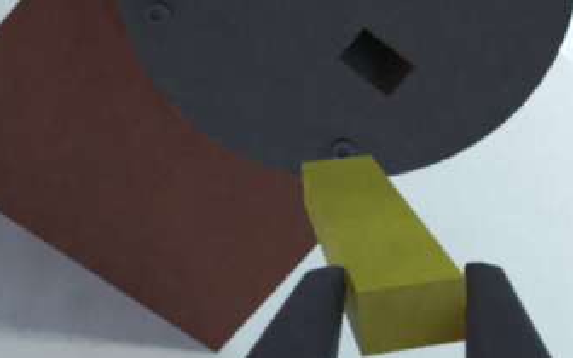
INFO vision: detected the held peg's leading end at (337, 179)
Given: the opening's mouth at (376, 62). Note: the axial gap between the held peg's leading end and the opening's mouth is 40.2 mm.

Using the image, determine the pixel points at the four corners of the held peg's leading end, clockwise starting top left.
(301, 162), (370, 155), (373, 195), (304, 203)
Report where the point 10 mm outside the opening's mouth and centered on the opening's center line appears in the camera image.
(375, 81)
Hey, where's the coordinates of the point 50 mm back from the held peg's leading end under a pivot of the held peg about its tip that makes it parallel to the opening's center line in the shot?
(322, 355)
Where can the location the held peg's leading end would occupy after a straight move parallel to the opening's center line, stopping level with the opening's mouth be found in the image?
(345, 89)
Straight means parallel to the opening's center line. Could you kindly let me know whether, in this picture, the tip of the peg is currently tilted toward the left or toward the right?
The tip is tilted toward the left.
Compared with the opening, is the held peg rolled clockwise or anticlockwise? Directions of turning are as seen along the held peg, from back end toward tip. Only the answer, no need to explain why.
Anticlockwise
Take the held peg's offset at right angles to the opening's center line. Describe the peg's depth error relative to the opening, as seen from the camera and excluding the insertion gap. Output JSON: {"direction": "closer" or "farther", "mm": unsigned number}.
{"direction": "farther", "mm": 6.4}
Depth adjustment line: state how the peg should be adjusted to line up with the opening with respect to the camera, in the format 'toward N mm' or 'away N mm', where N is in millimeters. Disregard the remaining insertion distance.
toward 6.4 mm
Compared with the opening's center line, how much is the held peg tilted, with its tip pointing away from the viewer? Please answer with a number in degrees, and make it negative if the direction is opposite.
+16
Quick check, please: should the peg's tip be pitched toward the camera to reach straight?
Yes
